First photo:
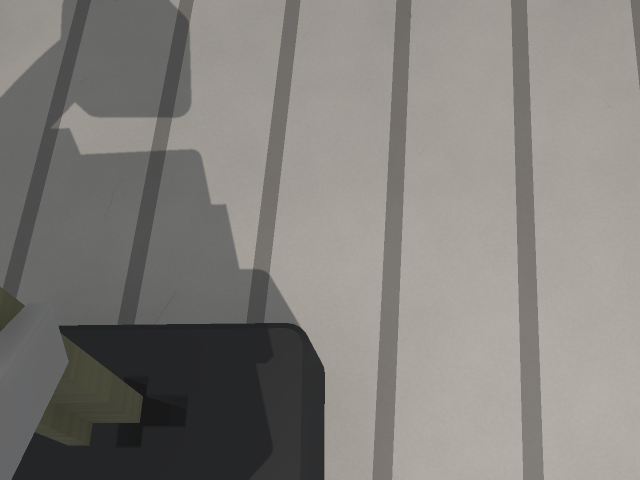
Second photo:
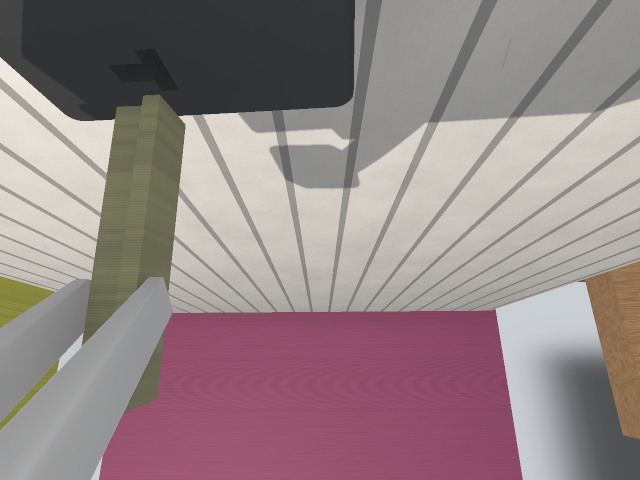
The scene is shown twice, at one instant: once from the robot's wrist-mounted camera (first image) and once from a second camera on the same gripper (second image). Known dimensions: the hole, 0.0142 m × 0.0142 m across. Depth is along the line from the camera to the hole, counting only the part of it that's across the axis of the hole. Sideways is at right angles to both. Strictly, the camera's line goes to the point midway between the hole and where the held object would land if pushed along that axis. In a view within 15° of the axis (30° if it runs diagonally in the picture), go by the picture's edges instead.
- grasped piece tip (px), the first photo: (108, 410)
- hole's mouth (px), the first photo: (152, 410)
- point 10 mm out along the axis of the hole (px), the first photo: (135, 406)
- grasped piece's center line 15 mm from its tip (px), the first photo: (77, 391)
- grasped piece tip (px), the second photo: (148, 110)
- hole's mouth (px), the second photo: (141, 73)
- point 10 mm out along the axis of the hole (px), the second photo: (135, 105)
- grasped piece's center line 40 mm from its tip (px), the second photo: (127, 272)
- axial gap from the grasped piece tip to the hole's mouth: 12 mm
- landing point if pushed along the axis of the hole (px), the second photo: (155, 69)
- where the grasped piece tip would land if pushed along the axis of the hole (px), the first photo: (132, 415)
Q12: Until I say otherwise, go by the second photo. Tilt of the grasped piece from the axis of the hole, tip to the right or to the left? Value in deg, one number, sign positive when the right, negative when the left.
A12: -2
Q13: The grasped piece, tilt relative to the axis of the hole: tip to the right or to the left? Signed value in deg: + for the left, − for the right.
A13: 2
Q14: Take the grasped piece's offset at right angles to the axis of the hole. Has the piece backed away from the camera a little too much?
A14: No
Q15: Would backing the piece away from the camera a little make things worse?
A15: No
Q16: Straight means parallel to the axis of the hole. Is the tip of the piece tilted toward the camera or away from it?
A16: toward
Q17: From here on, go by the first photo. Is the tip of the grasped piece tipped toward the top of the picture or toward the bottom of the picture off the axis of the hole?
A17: down
